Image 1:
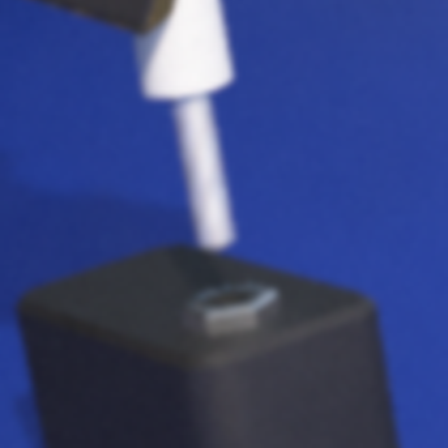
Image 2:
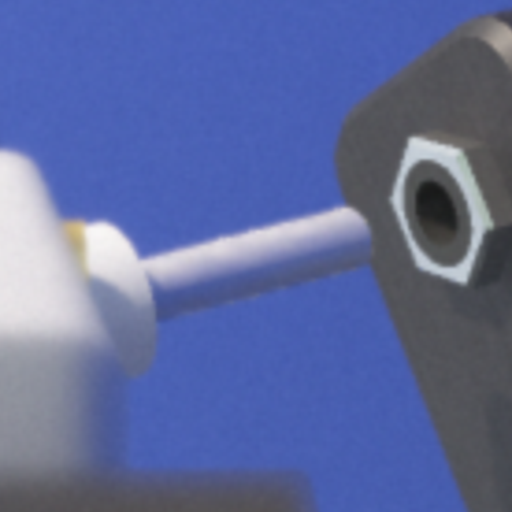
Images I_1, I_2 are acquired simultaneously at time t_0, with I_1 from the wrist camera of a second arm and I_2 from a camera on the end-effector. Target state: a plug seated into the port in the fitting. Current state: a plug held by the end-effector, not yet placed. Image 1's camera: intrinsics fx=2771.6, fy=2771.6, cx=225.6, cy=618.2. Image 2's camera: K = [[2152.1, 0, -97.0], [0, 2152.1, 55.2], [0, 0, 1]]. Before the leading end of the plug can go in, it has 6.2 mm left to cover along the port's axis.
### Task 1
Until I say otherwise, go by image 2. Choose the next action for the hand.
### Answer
It's lined up and straight, so push it straight in.
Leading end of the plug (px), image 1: (217, 245)
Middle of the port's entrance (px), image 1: (228, 298)
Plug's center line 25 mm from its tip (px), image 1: (175, 19)
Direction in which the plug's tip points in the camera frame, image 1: [0.17, 0.91, 0.38]
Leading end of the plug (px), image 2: (360, 236)
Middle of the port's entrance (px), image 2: (436, 213)
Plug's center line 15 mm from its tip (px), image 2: (159, 289)
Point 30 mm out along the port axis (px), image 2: (30, 320)
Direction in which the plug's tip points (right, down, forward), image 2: [0.91, -0.19, 0.37]
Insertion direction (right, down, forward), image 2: [0.91, -0.19, 0.37]
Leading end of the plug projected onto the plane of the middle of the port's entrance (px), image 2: (438, 215)
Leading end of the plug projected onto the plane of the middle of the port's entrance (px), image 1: (226, 298)
